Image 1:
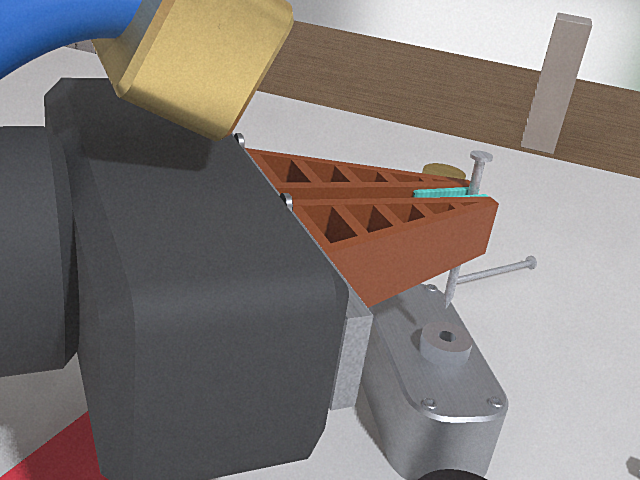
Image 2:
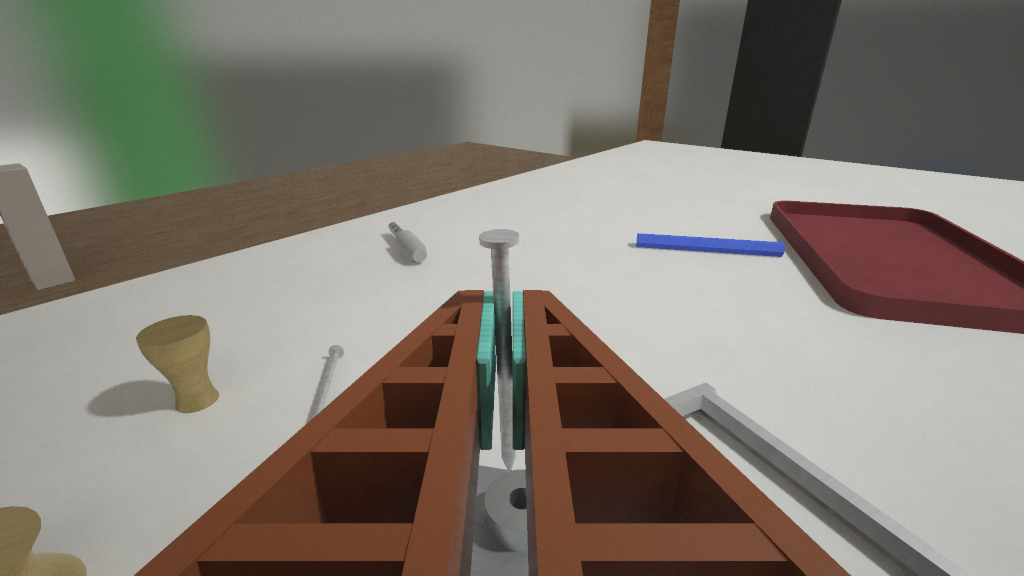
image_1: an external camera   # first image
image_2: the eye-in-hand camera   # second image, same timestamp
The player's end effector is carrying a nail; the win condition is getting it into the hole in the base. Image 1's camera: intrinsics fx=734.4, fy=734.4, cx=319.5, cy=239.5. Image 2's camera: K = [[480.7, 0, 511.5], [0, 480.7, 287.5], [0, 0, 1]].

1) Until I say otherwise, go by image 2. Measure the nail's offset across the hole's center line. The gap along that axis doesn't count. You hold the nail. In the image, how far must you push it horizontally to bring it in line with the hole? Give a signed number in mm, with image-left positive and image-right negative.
-2.5 mm
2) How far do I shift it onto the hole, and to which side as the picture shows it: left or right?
2.5 mm to the right
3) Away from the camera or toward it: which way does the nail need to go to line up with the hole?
away
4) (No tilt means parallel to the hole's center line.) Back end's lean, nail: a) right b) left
b
